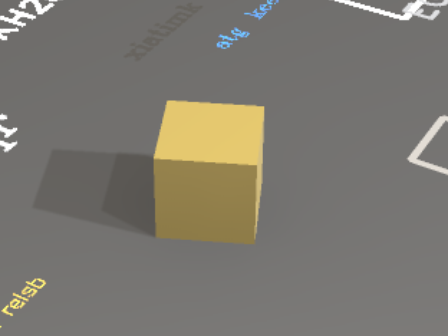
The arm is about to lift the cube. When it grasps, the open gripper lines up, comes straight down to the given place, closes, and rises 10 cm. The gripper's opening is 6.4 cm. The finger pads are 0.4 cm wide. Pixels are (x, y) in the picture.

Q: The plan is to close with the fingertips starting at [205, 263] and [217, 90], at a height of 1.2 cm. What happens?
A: It's held firmly, and lifts cleanly.
